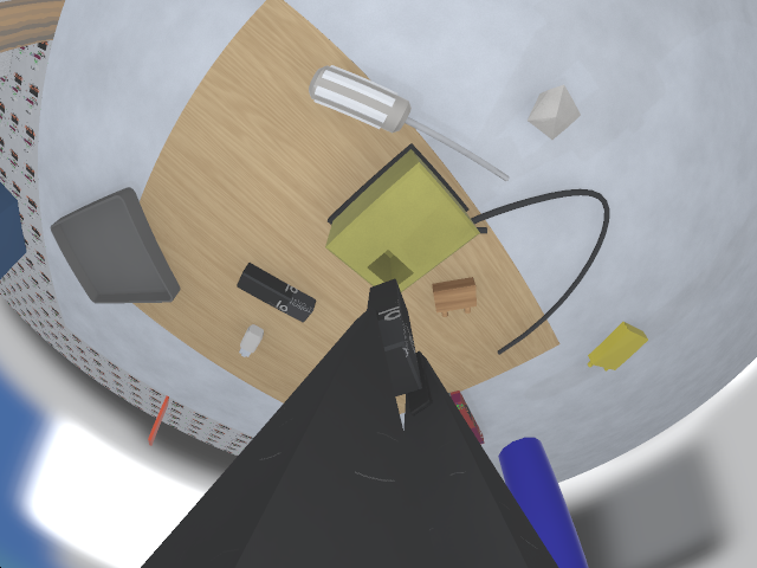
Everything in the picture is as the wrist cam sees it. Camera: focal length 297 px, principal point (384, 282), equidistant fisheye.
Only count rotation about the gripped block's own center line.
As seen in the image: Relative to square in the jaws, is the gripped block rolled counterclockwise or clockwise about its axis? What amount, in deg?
23 degrees clockwise
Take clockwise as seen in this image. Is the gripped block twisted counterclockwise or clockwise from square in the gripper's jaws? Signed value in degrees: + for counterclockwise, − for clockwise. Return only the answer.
-23
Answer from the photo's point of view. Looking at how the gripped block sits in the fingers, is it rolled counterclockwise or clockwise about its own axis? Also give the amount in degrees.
23 degrees clockwise
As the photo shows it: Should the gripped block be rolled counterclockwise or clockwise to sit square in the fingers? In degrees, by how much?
23 degrees counterclockwise
